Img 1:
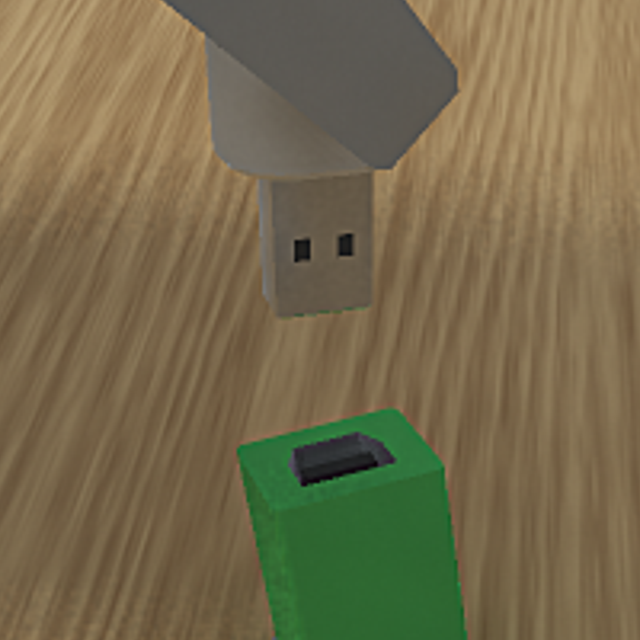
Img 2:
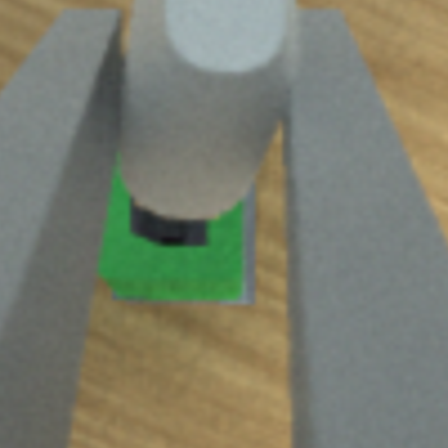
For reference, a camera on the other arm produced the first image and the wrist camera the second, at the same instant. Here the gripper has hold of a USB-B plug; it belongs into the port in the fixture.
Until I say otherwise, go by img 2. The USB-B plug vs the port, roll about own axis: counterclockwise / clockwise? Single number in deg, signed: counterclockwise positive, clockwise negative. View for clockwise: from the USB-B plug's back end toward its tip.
0
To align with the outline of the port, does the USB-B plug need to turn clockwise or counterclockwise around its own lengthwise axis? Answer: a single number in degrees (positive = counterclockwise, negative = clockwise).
0
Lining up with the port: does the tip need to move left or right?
Left
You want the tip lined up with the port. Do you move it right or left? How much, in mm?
Left, 1 mm
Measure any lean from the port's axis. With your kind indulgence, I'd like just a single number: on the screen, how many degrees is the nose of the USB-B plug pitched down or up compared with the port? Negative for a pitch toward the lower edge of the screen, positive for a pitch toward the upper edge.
-6°
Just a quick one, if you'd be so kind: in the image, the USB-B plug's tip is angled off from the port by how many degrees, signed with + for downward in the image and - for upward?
+6°
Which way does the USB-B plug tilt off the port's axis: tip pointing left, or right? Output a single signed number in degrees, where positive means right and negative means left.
-8
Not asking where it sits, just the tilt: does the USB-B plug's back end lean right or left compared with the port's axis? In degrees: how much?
Right, 8°
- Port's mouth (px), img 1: [337, 456]
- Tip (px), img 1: [313, 295]
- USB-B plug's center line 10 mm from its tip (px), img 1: [309, 176]
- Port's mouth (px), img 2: [169, 204]
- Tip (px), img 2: [175, 176]
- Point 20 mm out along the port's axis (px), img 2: [156, 166]
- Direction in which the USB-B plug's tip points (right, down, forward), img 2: [-0.11, 0.43, 0.90]
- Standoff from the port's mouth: 15 mm
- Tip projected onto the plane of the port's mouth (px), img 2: [183, 204]
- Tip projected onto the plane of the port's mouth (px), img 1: [342, 463]
